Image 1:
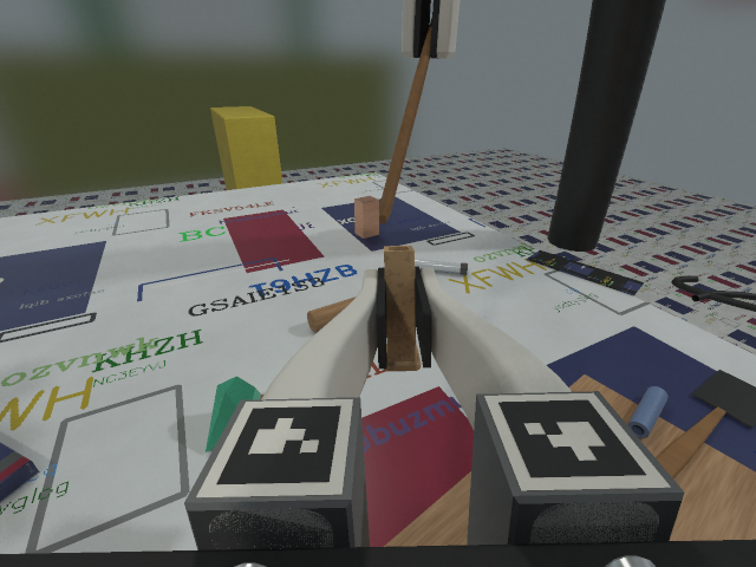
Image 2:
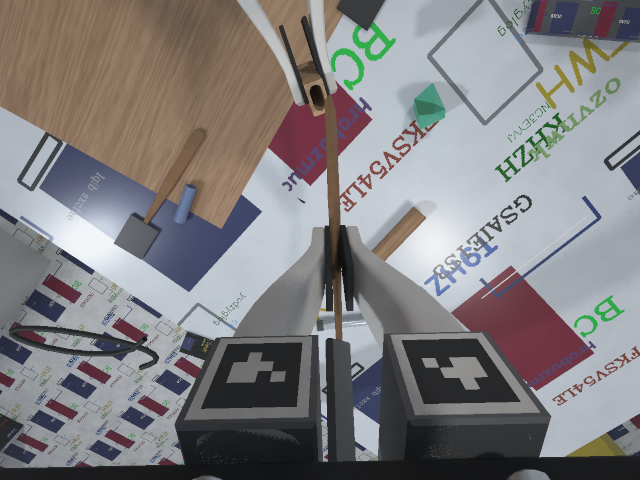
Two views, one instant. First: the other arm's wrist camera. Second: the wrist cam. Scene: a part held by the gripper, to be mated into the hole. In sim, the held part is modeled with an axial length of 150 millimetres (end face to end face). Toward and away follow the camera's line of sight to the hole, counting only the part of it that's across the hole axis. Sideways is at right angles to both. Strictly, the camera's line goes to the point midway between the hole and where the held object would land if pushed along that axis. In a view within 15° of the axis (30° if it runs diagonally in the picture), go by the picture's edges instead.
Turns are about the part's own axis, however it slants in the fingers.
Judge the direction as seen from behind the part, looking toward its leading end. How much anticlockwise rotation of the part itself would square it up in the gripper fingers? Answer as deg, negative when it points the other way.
-14
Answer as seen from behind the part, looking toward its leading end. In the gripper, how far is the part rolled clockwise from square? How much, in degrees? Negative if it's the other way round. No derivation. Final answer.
-14
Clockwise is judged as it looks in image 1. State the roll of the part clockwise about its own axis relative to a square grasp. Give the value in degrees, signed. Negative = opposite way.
14
